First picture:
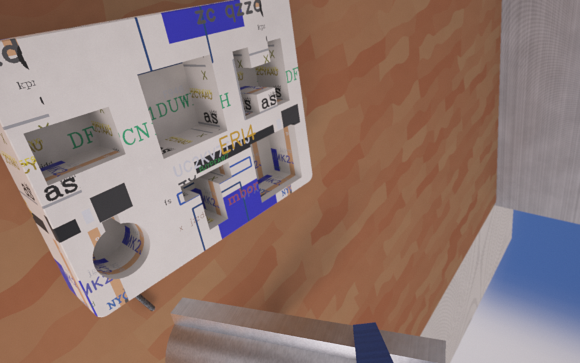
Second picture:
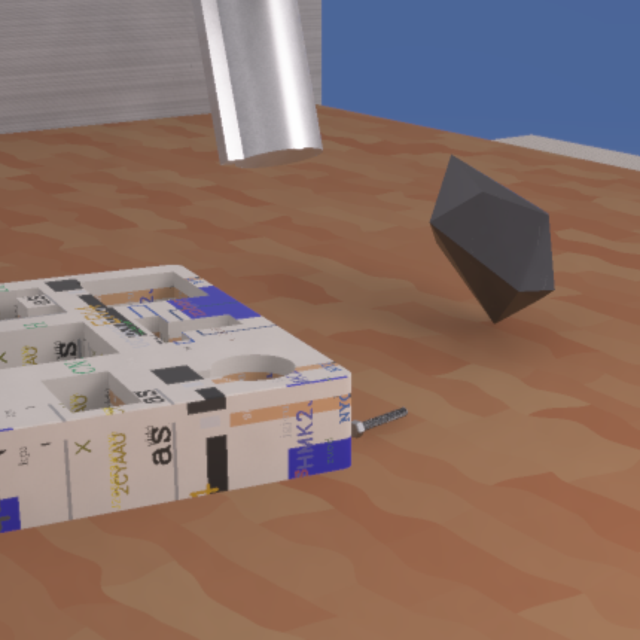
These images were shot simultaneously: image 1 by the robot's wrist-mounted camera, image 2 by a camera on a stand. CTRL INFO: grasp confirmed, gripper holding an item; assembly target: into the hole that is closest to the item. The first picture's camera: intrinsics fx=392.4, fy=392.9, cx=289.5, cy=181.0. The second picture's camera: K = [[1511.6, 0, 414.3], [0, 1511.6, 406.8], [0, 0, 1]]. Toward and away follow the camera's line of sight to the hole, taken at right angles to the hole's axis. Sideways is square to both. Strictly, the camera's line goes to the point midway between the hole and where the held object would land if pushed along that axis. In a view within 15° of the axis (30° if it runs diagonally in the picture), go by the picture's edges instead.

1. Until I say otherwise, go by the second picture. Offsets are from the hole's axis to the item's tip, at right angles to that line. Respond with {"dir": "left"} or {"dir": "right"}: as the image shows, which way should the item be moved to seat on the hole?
{"dir": "left"}
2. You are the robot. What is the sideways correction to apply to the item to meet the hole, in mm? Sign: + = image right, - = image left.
-10.9 mm
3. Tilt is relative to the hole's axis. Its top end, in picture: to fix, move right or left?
right
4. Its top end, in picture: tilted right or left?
left
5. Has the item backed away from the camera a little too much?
No
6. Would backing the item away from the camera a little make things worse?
No
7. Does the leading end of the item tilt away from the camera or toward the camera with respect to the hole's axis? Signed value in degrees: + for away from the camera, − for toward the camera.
-20.0
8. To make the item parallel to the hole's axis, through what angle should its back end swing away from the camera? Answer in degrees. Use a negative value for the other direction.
-20.0
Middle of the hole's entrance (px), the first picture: (122,250)
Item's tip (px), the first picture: (191,343)
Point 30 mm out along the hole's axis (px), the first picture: (150,269)
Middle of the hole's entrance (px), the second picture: (253,367)
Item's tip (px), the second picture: (279,158)
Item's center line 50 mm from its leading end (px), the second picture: (255,19)
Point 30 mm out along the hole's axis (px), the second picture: (251,290)
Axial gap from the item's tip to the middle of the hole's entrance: 81.0 mm
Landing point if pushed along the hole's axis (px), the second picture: (282,374)
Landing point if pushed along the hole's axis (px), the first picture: (105,273)
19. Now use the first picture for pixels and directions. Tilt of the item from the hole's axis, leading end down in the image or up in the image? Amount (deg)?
Down, 20.0°
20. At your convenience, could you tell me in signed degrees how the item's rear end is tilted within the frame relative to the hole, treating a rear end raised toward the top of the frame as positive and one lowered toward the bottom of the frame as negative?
+20.0°
